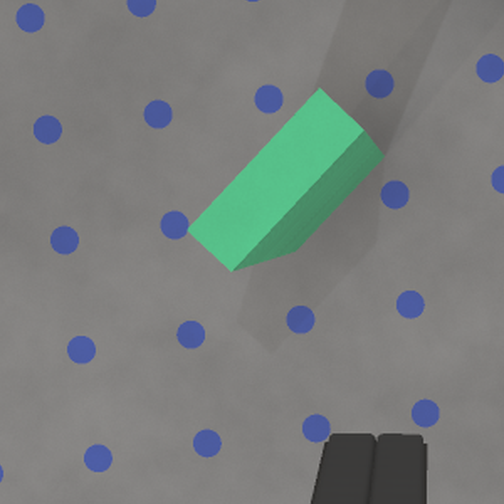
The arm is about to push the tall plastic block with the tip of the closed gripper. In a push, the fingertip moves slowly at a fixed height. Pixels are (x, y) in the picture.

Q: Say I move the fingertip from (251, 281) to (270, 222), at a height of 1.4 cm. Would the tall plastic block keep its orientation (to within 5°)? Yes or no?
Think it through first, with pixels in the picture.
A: In the picture, it goes mostly up.
The center of mass is at (305, 186). Projected to the push's height, it's at (320, 189).
The push's line passes left of the center of mass.
Pushing up, left of the center of mass, turns it clockwise.
Answer: No
